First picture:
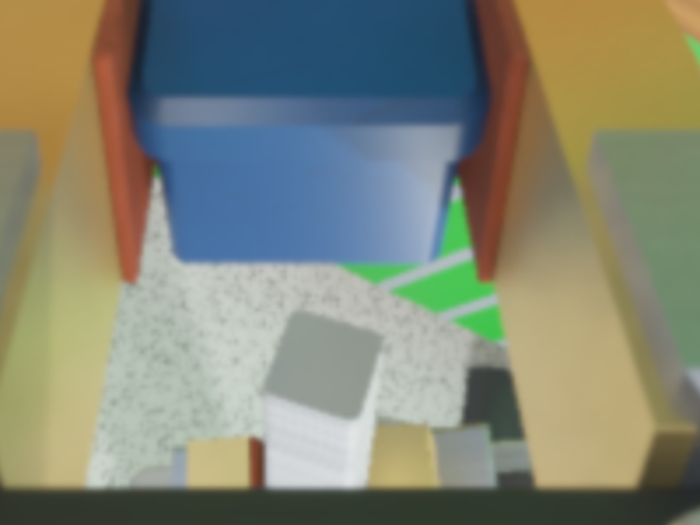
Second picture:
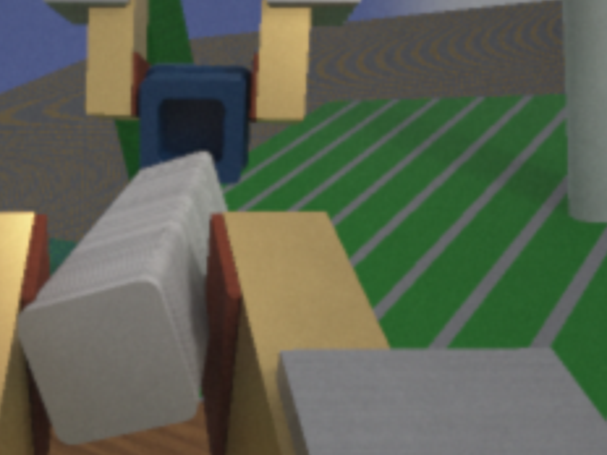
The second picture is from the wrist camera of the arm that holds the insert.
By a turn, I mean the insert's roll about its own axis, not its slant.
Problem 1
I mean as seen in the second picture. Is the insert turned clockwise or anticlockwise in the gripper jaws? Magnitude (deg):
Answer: 18° anticlockwise
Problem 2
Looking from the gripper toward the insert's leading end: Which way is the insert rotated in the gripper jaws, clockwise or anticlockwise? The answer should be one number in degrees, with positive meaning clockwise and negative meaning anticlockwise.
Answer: -18
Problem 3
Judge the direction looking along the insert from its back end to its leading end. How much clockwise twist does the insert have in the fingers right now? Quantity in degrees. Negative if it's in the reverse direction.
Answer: -18
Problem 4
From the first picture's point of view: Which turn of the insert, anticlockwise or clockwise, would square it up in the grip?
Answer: Anticlockwise
